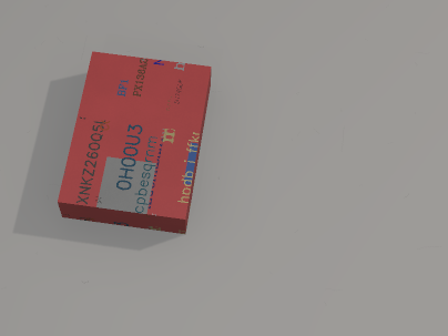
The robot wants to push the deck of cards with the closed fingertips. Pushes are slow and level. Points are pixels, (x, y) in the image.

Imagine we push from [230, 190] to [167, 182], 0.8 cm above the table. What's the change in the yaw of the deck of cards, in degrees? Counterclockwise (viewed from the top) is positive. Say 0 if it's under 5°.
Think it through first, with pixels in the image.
In the image, it goes mostly left.
The center of mass is at [137, 140].
The push's line passes below the center of mass.
Pushing left, below the center of mass, turns it clockwise.
Answer: -9
